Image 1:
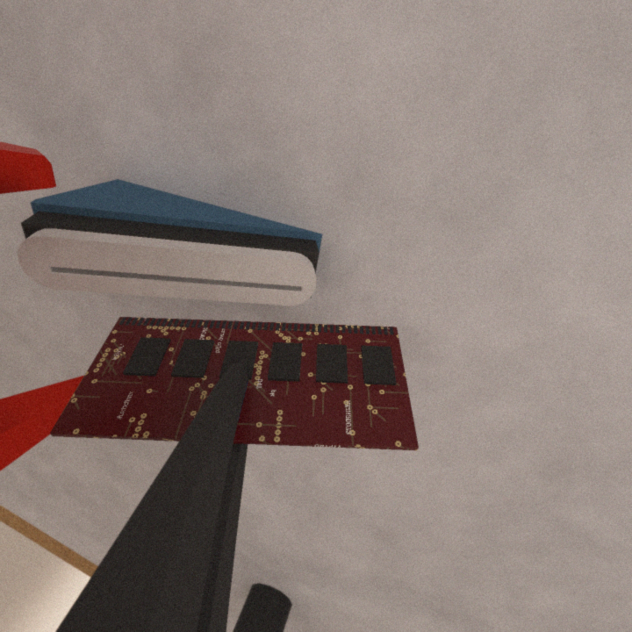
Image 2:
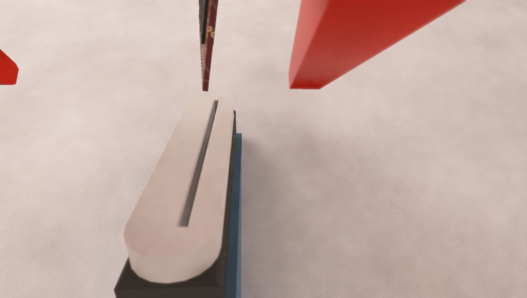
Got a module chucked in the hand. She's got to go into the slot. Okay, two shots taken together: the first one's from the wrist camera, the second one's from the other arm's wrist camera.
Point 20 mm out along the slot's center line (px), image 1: (173, 308)
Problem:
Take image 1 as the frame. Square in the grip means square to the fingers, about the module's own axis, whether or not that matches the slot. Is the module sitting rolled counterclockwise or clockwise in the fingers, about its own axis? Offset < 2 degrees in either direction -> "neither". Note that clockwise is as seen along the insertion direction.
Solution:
neither
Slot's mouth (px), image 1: (183, 280)
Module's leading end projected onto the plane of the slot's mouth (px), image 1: (259, 280)
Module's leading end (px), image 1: (258, 323)
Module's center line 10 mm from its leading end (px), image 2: (204, 17)
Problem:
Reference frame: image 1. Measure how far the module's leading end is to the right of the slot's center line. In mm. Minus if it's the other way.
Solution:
+28.7
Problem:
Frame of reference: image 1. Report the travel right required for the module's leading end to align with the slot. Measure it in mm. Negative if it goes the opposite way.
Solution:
-28.7
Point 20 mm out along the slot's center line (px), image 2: (201, 85)
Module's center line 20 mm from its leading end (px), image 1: (248, 370)
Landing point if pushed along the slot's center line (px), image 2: (207, 111)
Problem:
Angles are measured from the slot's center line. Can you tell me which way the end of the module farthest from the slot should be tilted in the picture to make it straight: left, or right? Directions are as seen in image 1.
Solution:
Right
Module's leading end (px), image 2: (201, 42)
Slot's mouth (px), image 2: (205, 139)
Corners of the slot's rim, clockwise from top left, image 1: (55, 267), (297, 287), (296, 291), (57, 272)
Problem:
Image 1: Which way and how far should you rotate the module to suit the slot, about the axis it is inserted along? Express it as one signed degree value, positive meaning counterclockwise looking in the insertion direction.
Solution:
-8°
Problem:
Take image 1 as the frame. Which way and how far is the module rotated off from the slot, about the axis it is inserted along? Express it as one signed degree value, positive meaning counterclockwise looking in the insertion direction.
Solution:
+8°
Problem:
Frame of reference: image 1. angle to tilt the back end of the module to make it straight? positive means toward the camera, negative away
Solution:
+11°
